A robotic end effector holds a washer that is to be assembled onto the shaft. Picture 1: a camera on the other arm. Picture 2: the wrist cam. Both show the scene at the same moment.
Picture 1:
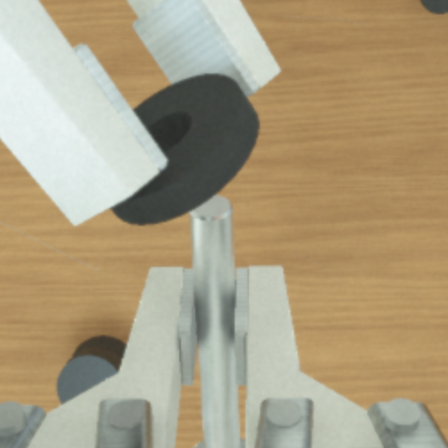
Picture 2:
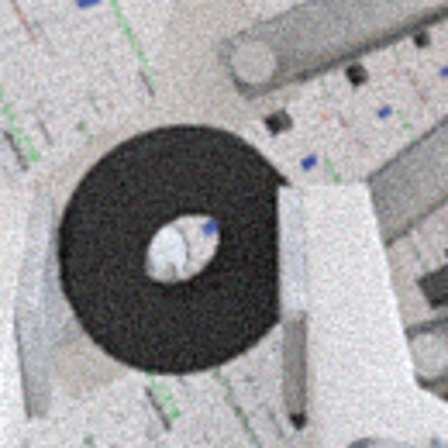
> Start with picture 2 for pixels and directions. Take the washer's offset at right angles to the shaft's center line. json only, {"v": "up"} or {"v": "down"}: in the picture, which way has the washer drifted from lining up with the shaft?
{"v": "up"}
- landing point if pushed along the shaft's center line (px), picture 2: (183, 236)
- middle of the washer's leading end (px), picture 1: (184, 160)
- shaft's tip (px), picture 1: (210, 205)

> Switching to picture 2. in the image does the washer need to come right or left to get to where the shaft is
left

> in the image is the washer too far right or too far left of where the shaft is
too far right

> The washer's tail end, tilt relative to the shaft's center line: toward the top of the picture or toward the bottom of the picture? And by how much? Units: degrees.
down, 21°

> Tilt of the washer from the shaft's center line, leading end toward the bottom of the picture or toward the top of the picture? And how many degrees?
up, 21°
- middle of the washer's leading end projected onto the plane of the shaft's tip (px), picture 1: (191, 265)
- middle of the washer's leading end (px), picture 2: (175, 239)
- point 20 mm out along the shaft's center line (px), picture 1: (204, 82)

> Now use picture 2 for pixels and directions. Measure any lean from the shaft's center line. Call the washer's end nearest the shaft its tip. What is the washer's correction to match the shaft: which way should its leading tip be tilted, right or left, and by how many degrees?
Right, 19 degrees

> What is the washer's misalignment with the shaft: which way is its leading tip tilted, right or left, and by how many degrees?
Left, 19 degrees
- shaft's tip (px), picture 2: (47, 292)
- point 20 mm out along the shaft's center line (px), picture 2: (18, 303)

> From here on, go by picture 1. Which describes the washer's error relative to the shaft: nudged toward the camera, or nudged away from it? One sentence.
It's nudged toward the camera.

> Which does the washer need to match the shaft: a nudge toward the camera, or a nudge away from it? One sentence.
It needs a nudge away from the camera.
